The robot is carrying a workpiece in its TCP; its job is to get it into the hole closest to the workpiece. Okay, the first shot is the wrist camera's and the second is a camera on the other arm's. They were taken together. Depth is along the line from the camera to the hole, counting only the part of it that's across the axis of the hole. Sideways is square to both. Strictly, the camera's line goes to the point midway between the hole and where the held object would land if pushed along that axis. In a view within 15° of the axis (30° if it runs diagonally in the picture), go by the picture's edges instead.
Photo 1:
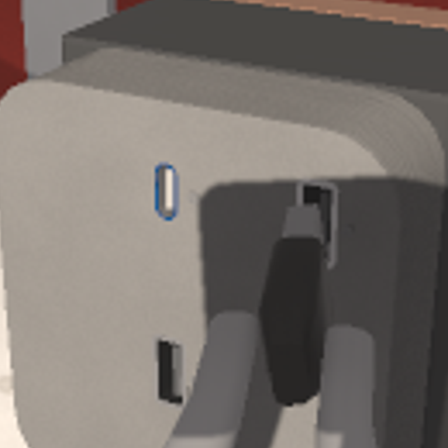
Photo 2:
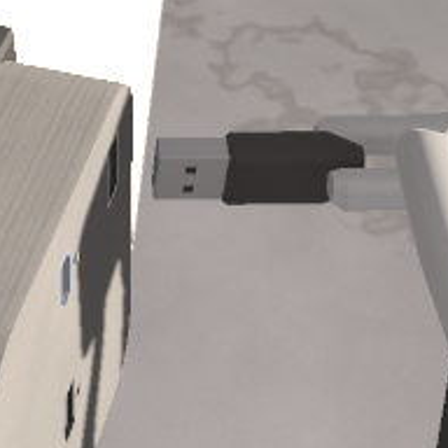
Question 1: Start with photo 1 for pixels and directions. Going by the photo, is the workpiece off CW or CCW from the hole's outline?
It's off 9° CCW.

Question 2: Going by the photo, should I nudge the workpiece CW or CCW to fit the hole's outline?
Nudge it 9° CW.

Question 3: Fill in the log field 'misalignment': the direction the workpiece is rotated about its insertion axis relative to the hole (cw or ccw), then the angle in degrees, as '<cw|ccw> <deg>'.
ccw 9

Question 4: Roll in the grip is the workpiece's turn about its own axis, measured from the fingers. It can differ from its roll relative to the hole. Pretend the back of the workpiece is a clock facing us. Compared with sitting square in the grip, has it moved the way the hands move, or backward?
It has moved backward, 14°.

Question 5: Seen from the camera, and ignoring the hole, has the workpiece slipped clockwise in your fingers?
No

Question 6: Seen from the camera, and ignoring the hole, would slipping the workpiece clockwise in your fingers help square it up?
Yes

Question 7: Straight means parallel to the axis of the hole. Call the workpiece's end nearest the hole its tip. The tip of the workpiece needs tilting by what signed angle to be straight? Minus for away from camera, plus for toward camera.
+12°

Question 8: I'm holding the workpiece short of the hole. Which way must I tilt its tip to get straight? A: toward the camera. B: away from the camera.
A

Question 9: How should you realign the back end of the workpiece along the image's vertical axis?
Tilt it up

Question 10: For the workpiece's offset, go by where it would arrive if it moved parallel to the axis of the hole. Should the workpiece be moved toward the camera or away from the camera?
away from the camera

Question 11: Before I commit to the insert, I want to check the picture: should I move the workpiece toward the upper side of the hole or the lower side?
Move it toward the upper side in the picture.

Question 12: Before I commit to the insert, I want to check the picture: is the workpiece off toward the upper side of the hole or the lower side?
It's off toward the lower side in the picture.
